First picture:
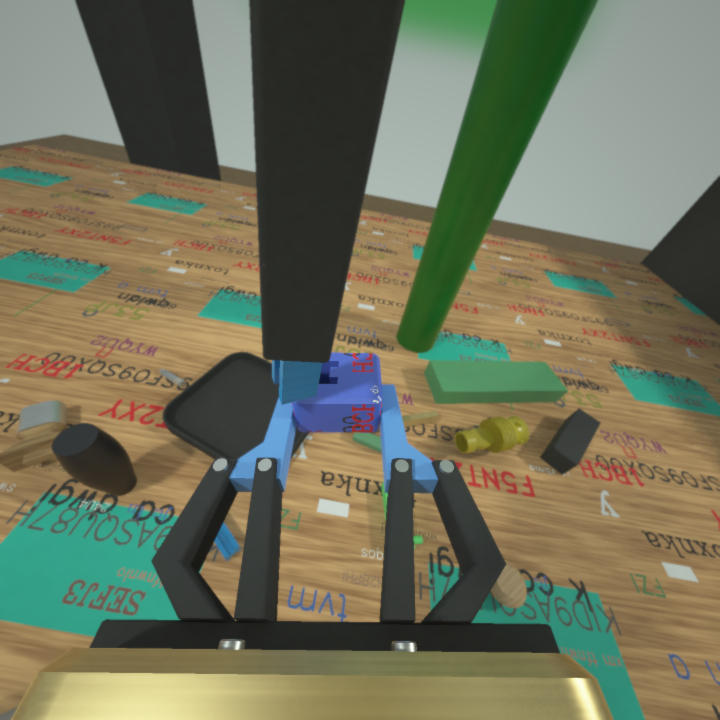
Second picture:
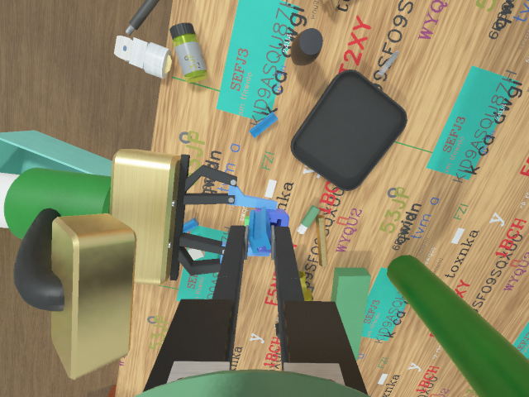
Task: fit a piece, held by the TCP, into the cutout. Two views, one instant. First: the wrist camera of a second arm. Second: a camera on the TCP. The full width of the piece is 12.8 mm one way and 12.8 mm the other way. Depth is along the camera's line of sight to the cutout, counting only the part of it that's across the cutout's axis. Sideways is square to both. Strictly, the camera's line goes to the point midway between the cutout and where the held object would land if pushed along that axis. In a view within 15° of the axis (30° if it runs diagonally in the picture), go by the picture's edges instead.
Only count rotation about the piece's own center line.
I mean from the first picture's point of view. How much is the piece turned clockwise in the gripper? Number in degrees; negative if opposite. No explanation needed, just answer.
-18.8
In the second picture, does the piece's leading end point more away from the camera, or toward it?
Away
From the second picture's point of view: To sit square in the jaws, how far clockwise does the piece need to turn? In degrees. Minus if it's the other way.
18.8
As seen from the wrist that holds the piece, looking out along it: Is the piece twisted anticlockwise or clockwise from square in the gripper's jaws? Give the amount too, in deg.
18.8° anticlockwise
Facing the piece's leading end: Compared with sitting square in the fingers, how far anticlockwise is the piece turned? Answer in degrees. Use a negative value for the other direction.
-18.8
